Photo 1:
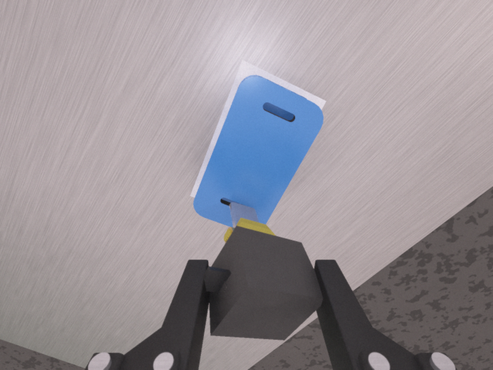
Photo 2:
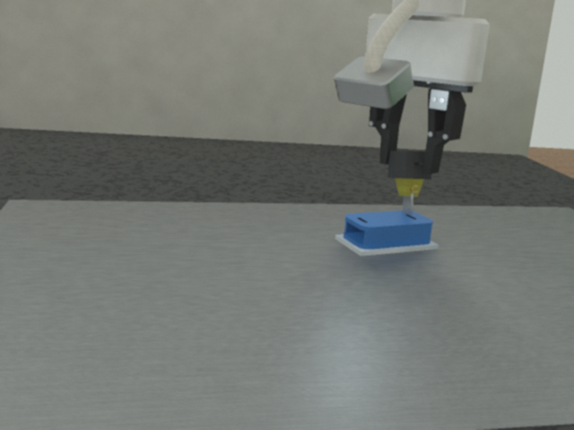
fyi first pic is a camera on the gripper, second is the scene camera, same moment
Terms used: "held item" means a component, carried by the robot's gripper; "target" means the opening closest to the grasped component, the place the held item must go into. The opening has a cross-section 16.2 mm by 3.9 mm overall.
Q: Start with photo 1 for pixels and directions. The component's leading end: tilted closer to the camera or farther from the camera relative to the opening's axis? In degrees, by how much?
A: 7.5° closer

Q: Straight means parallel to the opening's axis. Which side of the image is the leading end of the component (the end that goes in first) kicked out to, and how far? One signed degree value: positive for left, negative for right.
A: 10.0°

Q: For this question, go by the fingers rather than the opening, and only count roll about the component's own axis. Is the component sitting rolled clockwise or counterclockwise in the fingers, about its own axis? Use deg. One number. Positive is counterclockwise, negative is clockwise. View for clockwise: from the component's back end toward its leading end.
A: -27.2

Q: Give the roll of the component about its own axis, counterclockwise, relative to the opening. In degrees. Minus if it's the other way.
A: -2.8
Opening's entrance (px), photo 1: [234, 204]
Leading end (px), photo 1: [242, 207]
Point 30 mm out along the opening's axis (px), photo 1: [231, 240]
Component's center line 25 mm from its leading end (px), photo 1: [250, 241]
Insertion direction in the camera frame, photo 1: [0.00, -0.44, 0.90]
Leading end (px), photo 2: [407, 213]
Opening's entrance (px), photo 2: [410, 216]
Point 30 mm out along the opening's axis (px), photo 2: [414, 186]
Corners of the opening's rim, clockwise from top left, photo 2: [404, 214], [407, 214], [417, 219], [414, 219]
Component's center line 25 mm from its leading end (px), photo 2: [408, 187]
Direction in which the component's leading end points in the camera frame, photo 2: [-0.04, 1.00, 0.07]
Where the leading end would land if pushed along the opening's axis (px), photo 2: [407, 215]
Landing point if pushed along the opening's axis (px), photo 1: [242, 205]
